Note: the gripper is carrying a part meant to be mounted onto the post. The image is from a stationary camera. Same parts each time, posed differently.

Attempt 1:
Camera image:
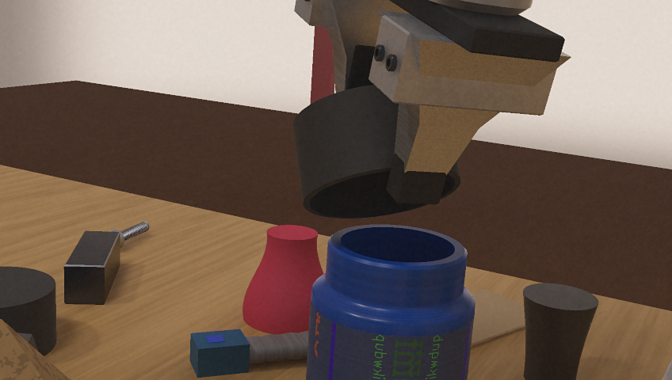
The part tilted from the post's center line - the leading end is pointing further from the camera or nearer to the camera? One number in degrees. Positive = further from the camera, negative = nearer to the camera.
-30.9

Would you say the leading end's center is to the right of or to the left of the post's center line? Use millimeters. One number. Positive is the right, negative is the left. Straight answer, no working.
-5.9

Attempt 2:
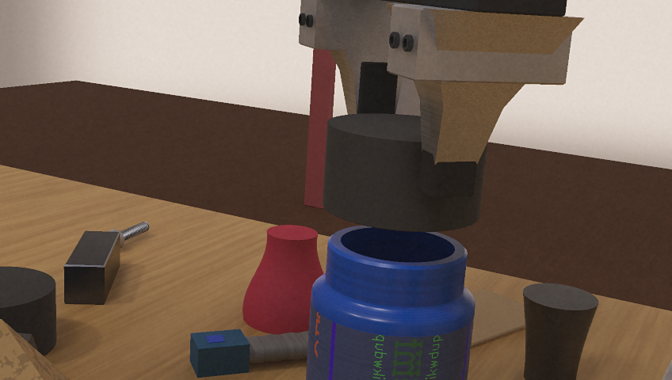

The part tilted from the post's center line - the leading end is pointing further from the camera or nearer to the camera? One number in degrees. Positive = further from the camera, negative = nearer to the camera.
0.0

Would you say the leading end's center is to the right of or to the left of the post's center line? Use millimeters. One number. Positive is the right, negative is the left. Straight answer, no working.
0.0

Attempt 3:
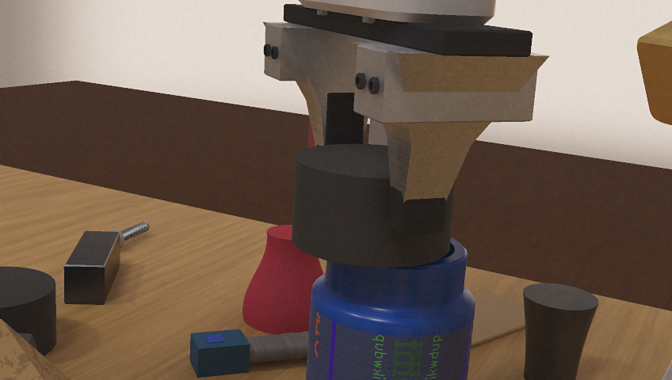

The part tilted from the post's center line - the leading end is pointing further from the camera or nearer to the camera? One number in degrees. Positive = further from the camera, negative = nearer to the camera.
0.2

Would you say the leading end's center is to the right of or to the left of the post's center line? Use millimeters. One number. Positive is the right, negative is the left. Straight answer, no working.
-8.3

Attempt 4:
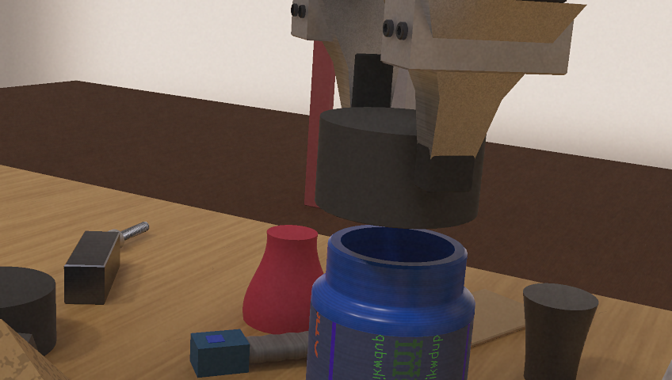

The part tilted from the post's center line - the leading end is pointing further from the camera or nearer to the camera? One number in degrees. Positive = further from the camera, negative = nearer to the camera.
0.0

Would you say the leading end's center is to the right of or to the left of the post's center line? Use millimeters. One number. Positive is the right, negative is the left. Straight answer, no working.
-1.5

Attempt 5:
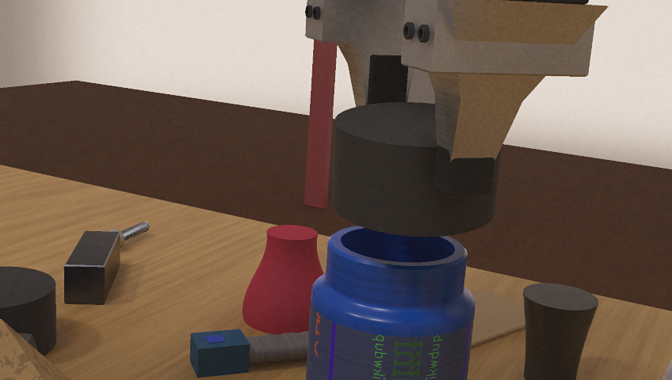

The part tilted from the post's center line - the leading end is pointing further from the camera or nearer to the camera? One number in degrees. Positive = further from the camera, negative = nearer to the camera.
6.1

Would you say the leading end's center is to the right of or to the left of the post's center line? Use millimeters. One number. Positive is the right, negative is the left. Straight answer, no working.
3.7

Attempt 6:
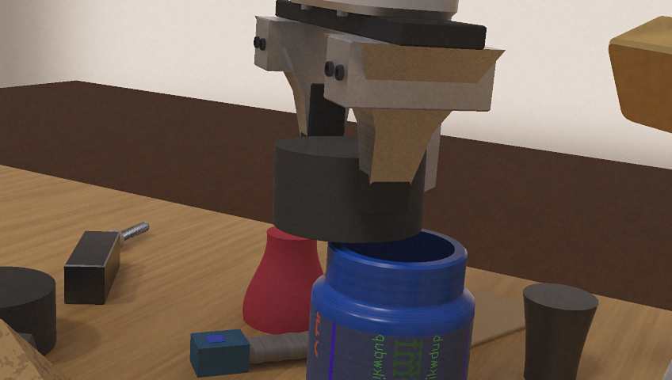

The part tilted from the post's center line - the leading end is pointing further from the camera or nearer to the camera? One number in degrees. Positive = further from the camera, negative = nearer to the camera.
-2.9

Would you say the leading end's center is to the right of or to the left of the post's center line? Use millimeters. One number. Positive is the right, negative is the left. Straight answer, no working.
-16.3

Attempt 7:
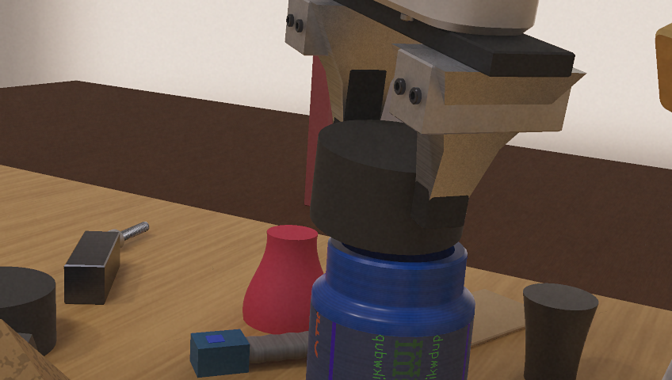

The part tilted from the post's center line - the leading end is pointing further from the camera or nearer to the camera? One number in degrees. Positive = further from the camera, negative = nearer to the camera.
7.2

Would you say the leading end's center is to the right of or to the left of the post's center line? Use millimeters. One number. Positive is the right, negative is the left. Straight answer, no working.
-4.2
